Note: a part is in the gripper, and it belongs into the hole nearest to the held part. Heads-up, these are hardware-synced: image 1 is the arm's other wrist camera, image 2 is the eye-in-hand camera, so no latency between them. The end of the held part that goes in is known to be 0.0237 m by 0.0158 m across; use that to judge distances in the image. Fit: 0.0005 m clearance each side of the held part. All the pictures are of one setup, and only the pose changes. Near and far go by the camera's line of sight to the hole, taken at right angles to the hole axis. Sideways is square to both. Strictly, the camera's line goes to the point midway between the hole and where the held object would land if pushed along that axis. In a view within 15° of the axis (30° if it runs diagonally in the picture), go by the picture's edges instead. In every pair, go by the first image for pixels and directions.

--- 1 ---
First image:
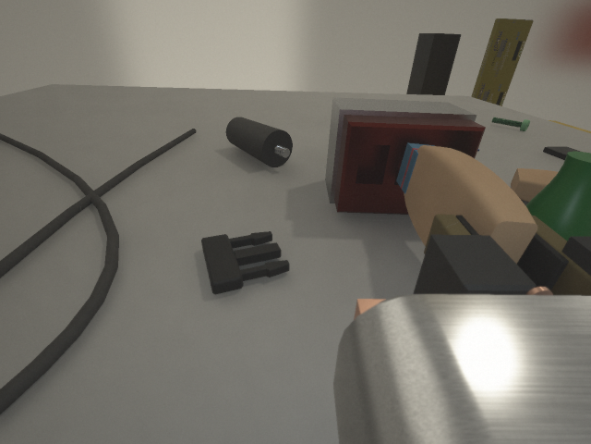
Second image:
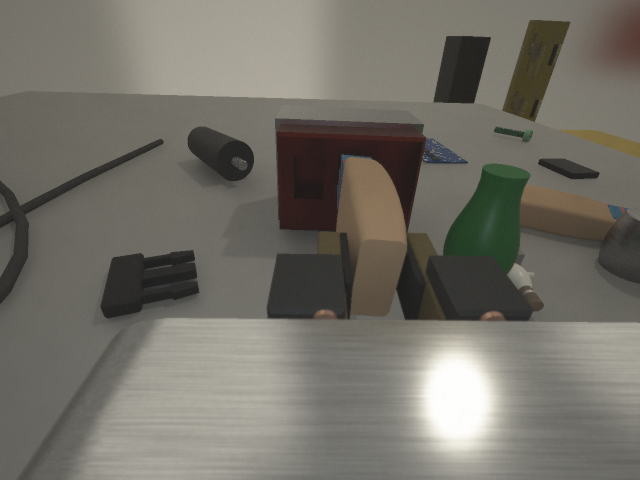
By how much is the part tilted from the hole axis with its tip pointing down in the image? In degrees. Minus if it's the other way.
-1
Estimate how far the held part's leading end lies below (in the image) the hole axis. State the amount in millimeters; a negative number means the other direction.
-2.8
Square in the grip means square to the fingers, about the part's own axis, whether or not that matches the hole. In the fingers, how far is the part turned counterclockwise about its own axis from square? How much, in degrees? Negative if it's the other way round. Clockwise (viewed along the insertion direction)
-5
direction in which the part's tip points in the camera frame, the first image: [0.00, -0.54, 0.84]

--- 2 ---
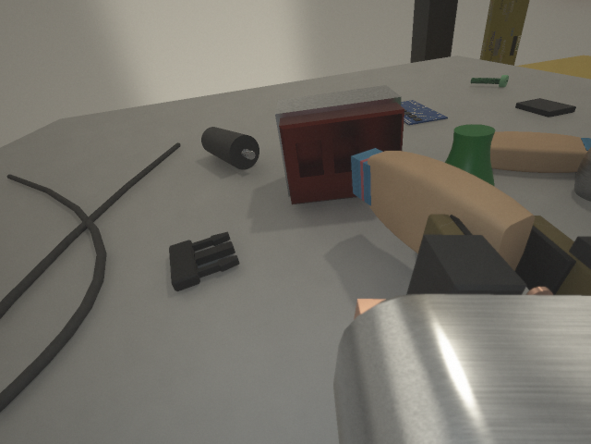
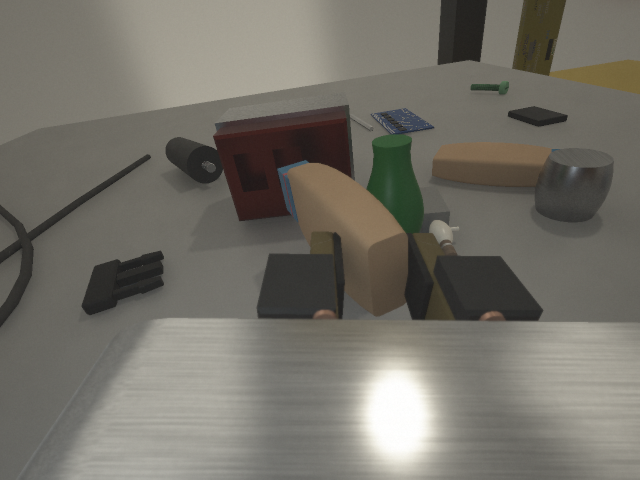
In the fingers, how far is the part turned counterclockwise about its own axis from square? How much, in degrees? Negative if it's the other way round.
+10
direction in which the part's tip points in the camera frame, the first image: [-0.40, -0.47, 0.79]

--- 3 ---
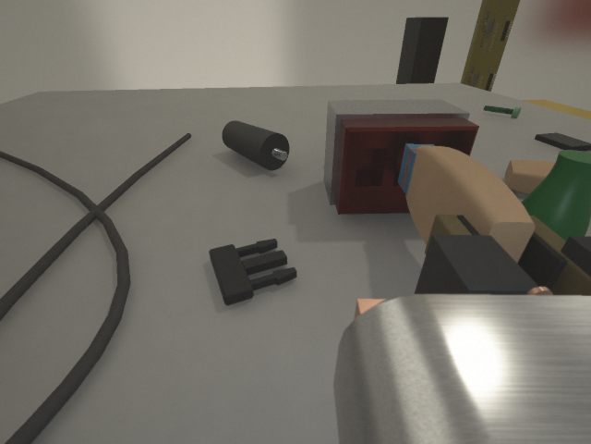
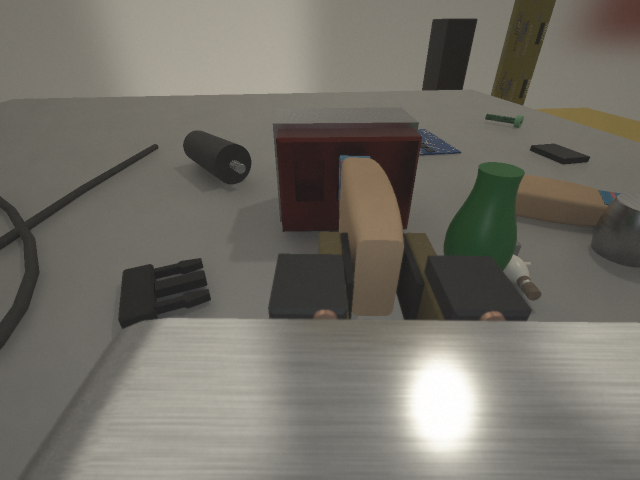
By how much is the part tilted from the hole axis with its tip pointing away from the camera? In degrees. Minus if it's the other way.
+2
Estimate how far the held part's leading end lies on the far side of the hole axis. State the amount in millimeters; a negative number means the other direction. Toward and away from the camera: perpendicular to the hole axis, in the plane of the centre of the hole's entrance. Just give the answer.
-3.5
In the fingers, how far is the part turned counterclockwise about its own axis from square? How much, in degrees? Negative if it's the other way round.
0
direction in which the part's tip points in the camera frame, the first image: [0.00, -0.54, 0.84]

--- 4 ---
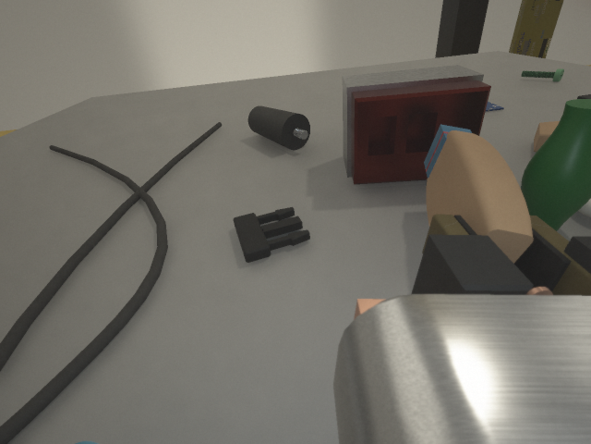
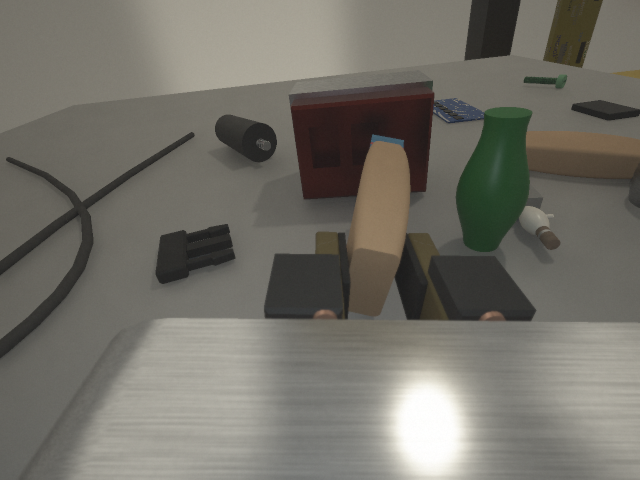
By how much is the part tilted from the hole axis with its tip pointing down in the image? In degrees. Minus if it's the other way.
-6
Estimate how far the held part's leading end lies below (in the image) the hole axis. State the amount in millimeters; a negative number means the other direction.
-0.7
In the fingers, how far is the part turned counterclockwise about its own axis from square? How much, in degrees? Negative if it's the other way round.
-5
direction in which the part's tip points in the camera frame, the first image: [0.19, -0.65, 0.74]

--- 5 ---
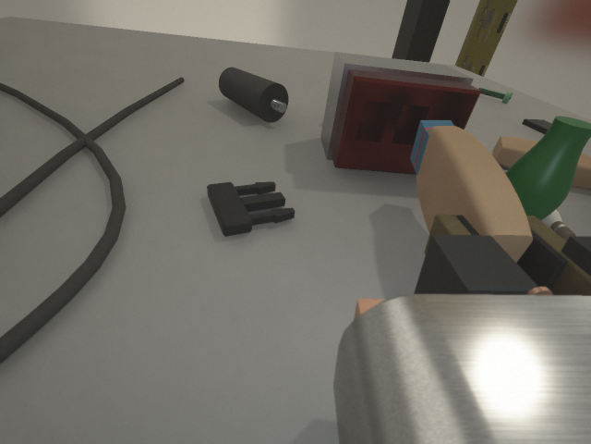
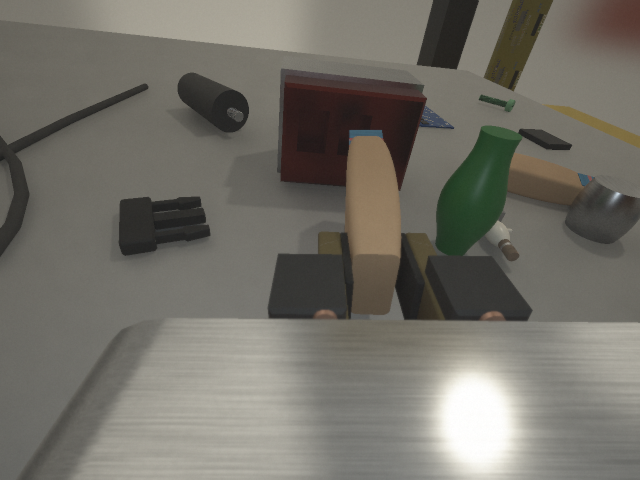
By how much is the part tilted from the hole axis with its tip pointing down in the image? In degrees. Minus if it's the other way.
-6
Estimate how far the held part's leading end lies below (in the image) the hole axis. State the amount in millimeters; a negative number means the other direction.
-1.3
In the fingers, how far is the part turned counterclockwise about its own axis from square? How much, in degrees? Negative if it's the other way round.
+2
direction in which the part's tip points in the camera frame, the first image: [0.06, -0.69, 0.72]
